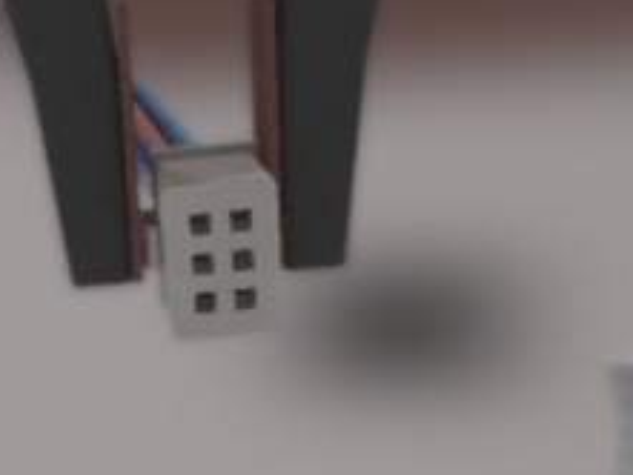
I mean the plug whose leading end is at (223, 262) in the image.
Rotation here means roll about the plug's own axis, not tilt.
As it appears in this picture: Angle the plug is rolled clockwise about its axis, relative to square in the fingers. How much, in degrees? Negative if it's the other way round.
-1
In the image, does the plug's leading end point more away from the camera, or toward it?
Toward
